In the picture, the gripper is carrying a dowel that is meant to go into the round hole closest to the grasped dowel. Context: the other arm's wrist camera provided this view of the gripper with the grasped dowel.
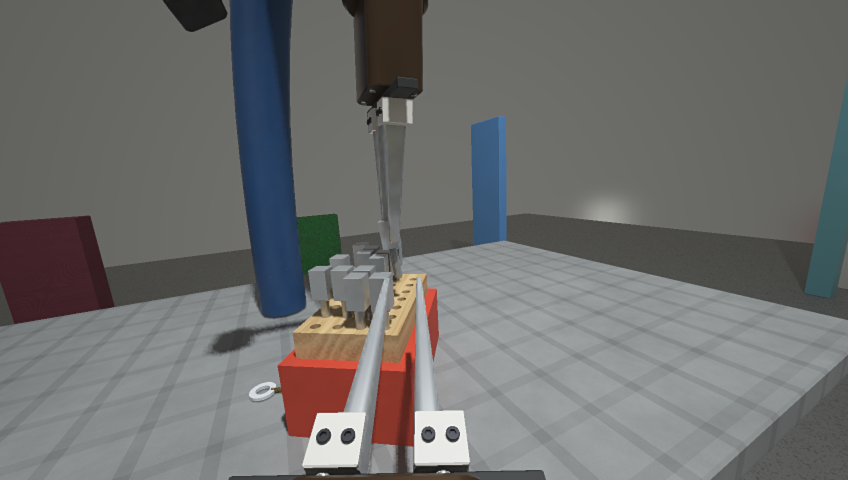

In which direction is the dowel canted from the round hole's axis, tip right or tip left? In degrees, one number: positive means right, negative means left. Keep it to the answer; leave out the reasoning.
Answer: +6.9

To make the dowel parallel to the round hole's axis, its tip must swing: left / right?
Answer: Left

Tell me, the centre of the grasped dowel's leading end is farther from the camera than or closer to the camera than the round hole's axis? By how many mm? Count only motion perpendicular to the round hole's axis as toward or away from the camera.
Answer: Unclear from this view: probably between 2.0 mm closer and 8.0 mm farther. I'd look again from closer, or from another side.

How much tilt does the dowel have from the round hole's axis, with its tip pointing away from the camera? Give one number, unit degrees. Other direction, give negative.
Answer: +2.6

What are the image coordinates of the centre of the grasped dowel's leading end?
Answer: (399, 278)

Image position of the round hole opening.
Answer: (401, 299)

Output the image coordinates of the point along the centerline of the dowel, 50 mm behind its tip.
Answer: (387, 222)

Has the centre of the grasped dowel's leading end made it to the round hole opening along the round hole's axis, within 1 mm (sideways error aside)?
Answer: No

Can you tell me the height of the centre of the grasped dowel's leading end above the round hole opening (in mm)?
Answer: 17.8 mm

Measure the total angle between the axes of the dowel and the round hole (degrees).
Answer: 7.4°
